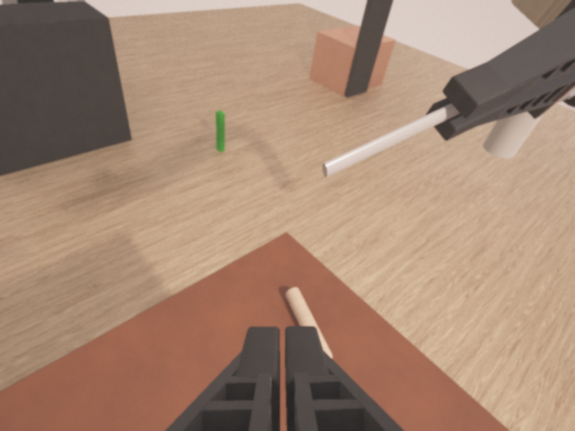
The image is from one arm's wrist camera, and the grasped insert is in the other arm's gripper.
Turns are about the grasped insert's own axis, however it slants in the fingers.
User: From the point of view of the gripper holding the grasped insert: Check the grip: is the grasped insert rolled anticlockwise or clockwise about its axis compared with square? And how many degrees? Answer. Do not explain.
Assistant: 21° clockwise
